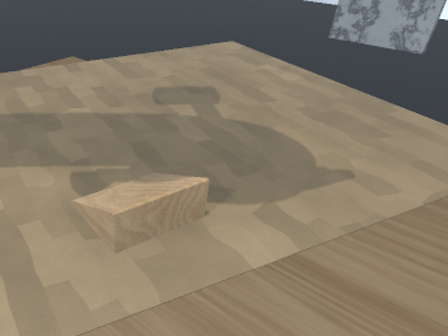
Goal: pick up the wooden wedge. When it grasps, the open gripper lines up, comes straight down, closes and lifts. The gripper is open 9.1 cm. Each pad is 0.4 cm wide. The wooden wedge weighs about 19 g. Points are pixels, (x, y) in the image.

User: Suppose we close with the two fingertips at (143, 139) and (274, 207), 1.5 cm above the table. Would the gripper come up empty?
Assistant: Yes.
